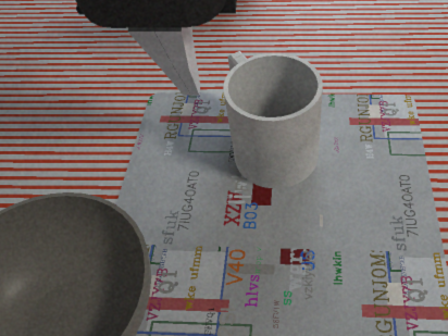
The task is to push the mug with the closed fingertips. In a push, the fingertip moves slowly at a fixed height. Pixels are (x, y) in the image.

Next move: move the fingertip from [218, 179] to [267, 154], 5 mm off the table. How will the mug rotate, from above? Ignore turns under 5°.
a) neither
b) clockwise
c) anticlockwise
c
